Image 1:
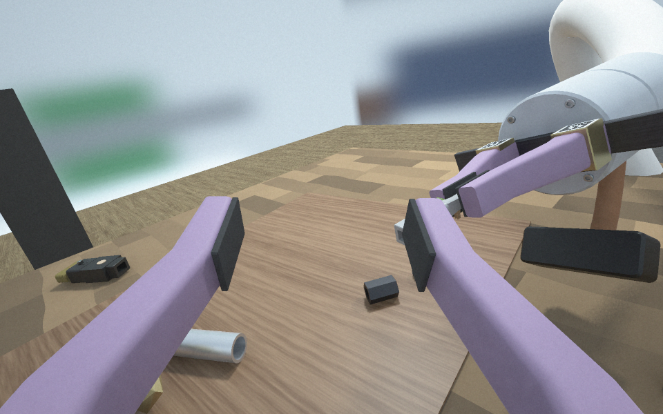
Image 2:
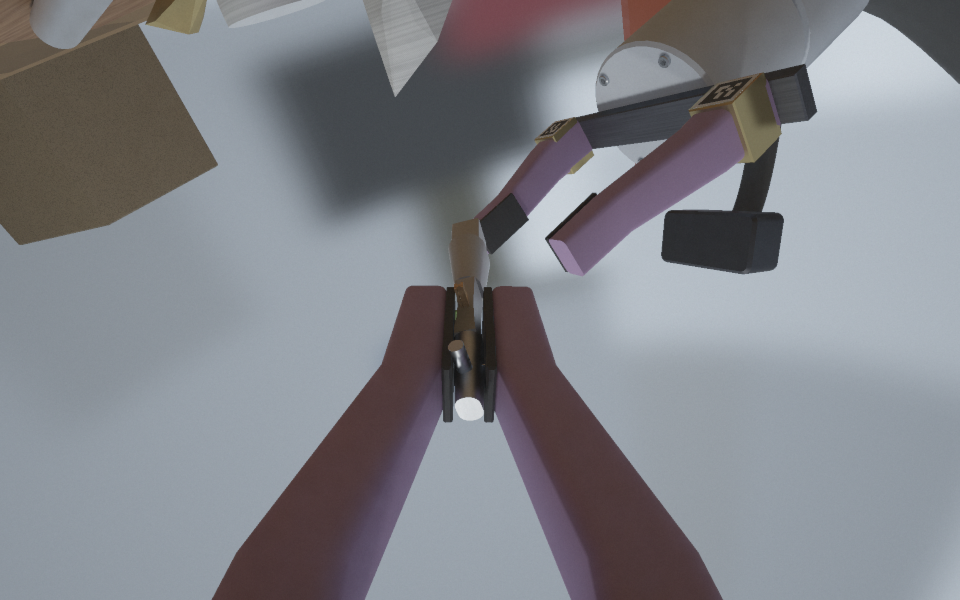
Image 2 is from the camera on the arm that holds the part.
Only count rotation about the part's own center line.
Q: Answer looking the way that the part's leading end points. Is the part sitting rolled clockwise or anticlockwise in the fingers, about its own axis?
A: anticlockwise
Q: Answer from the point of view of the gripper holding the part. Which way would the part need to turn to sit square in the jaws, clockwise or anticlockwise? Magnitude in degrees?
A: clockwise, 16°
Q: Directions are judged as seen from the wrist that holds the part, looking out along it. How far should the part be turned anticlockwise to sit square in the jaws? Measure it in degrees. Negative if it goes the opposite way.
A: -16
